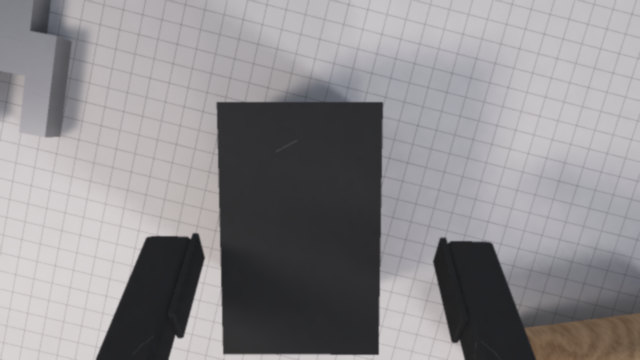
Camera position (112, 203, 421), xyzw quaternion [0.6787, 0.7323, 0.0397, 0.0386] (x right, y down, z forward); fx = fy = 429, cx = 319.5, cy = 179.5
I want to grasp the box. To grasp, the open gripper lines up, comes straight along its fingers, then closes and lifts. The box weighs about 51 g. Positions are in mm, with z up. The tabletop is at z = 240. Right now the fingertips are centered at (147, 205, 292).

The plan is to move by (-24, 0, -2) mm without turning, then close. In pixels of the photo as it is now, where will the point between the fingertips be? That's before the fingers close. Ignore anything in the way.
(324, 170)

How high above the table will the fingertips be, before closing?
50 mm

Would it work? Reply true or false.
true
